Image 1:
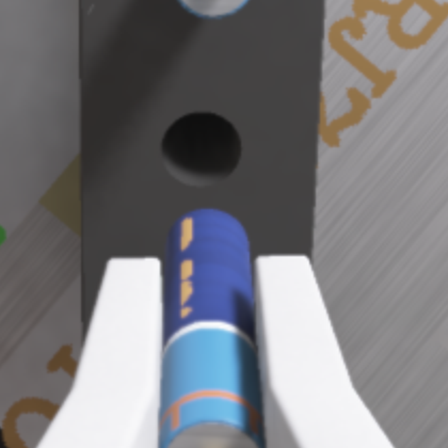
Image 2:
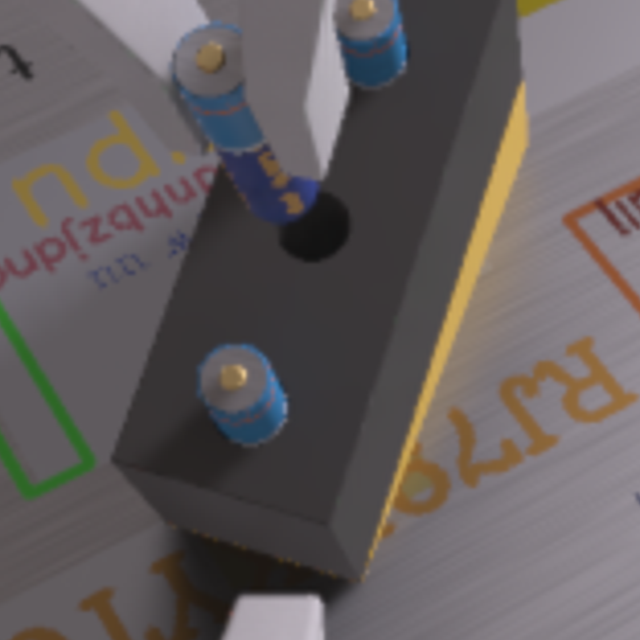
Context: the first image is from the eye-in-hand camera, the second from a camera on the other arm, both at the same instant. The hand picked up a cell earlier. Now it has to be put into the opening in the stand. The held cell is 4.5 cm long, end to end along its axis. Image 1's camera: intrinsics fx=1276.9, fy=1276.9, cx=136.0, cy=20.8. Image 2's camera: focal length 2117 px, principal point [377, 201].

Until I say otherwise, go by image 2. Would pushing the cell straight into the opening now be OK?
Not yet. Tilt the cell's back end 3° right, pivoting on its tip. Move the cell 2.5 mm right and 2.2 mm to the far side. Then guide it straight in.
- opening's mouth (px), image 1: [201, 149]
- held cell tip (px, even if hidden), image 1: [206, 244]
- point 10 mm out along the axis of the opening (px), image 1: [205, 178]
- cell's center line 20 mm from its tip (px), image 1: [209, 329]
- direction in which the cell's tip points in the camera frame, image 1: [0.04, -0.31, 0.95]
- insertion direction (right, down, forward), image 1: [-0.01, -0.30, 0.95]
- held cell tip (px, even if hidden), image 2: [281, 189]
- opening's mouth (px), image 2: [313, 225]
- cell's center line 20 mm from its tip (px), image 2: [252, 135]
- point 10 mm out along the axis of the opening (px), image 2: [304, 202]
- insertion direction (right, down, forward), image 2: [0.09, 0.35, 0.93]
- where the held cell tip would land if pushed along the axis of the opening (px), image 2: [302, 244]
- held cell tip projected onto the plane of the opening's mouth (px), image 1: [196, 170]
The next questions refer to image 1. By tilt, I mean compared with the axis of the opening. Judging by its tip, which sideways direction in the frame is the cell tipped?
Right
